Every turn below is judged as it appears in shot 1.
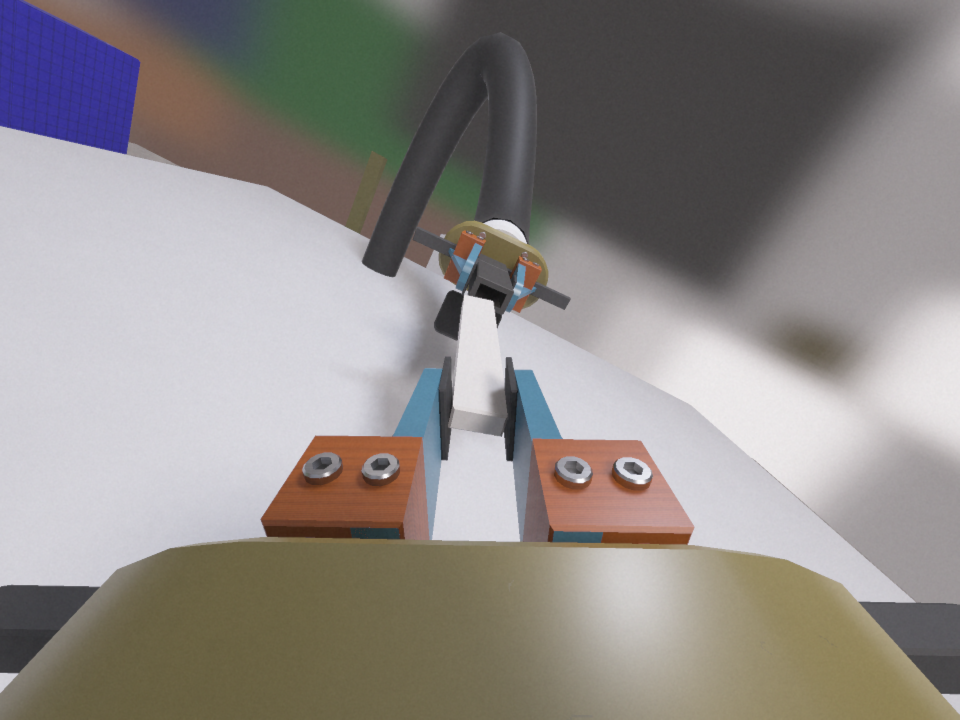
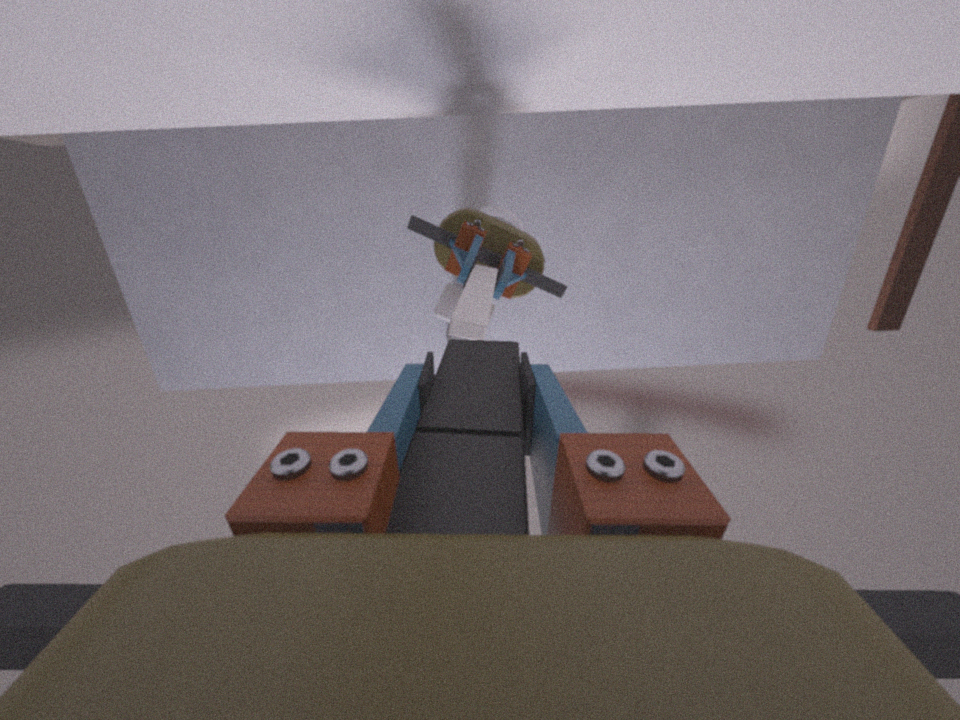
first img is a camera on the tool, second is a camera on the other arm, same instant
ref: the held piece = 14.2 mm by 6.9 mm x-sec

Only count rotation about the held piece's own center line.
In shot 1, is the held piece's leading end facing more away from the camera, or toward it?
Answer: Away
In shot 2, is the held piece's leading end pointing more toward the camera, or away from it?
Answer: Toward
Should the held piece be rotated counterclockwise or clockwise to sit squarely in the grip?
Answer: Counterclockwise
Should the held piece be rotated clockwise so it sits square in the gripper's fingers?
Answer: No
